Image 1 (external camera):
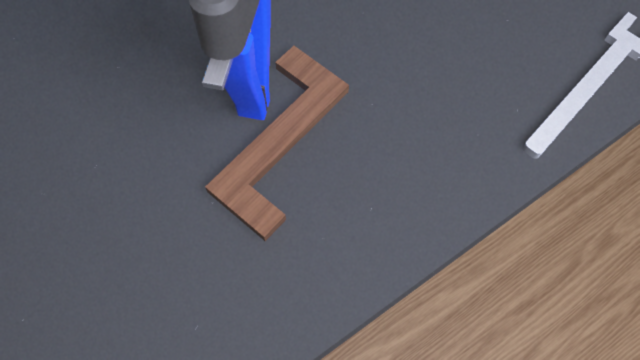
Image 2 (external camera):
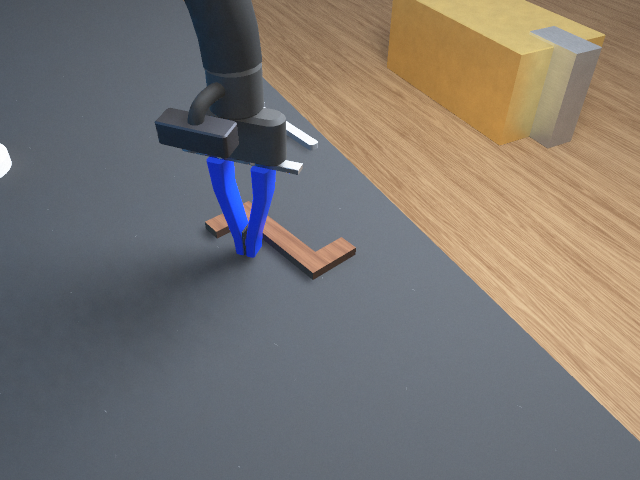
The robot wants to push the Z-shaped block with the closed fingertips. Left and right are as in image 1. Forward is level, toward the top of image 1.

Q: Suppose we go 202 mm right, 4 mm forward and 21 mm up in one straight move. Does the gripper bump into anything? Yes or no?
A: Yes
